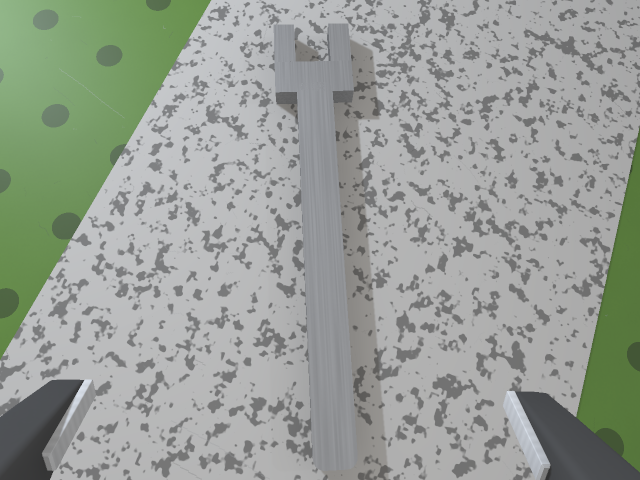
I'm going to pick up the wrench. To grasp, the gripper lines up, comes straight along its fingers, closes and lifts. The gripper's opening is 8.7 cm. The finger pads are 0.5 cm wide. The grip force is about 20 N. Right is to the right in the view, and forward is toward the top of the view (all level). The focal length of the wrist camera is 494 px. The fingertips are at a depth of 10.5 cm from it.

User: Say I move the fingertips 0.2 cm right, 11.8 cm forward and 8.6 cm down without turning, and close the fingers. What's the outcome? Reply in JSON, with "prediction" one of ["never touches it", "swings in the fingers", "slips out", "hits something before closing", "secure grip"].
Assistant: {"prediction": "secure grip"}

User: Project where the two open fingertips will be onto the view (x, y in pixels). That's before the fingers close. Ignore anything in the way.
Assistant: (212, 116) and (404, 124)

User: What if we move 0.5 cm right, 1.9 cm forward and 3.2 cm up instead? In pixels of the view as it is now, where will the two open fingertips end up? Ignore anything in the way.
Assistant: (64, 257) and (594, 275)

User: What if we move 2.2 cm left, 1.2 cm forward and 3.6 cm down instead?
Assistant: (72, 347) and (376, 355)

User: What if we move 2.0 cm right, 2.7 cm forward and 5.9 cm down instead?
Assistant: (234, 307) and (485, 314)

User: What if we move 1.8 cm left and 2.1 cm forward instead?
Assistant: (28, 288) and (417, 300)

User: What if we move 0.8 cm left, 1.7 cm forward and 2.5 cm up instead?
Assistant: (4, 281) and (506, 297)

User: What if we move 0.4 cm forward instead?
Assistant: (97, 368) and (502, 379)
